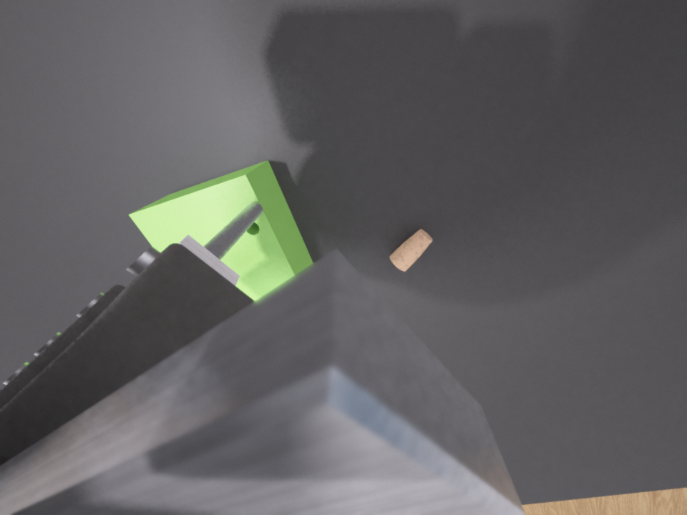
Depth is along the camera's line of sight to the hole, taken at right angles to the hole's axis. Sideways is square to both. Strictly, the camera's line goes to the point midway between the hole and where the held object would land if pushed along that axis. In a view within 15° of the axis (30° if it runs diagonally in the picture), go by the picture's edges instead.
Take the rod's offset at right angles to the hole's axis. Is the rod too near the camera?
Yes
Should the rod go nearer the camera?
No
